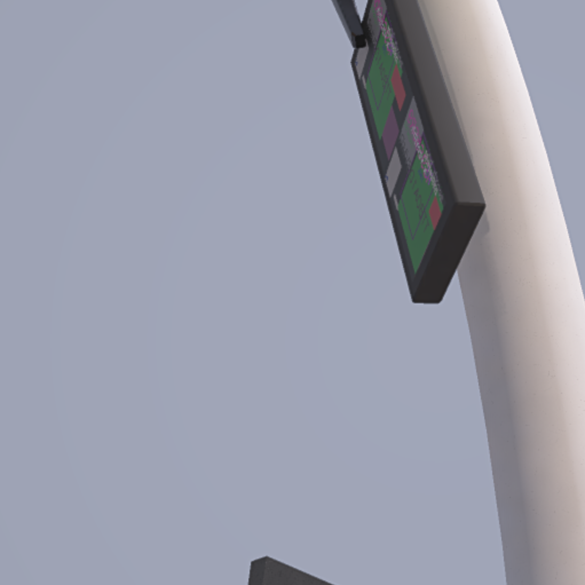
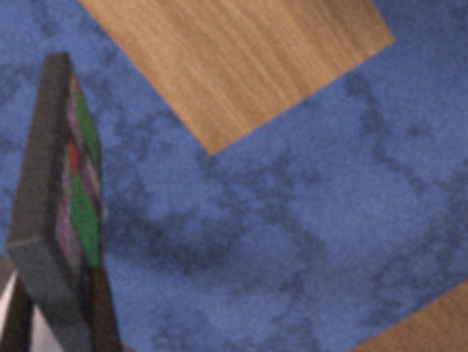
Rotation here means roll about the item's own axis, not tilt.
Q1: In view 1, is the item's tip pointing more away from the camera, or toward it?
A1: toward

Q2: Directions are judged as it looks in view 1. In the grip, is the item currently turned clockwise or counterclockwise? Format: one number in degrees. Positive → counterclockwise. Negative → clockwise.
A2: -19

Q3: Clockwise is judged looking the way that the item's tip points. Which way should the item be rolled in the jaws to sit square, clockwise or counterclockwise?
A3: clockwise

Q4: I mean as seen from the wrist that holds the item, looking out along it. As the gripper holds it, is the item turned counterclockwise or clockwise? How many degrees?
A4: counterclockwise, 19°
